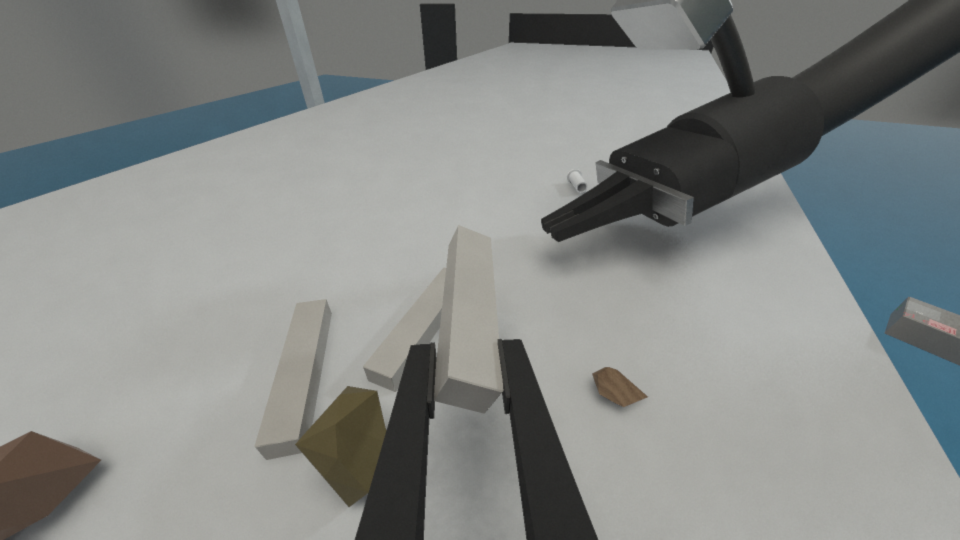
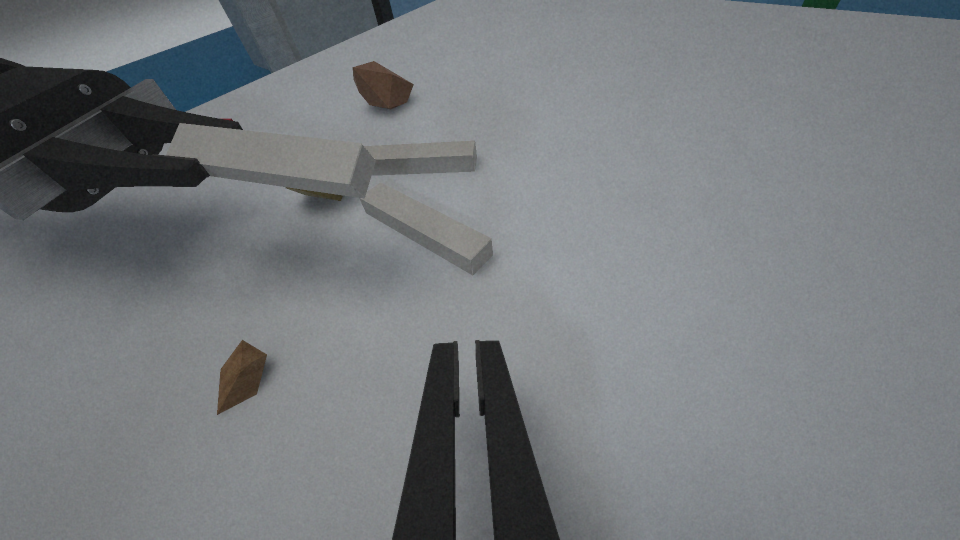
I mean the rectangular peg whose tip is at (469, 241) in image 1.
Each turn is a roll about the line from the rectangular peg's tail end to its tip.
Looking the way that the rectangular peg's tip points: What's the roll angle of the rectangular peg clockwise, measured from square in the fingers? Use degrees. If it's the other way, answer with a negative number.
25.3
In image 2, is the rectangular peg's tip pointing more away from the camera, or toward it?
Toward
